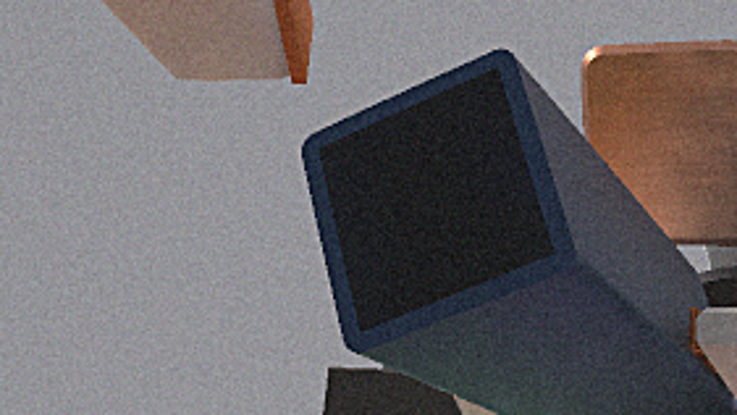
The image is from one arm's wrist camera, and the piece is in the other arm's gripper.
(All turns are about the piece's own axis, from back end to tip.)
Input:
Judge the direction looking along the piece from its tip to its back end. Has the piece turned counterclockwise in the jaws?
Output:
yes

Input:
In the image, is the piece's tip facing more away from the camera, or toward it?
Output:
toward

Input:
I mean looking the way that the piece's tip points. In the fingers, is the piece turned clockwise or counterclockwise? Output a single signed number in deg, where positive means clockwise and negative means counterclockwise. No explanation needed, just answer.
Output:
22.0
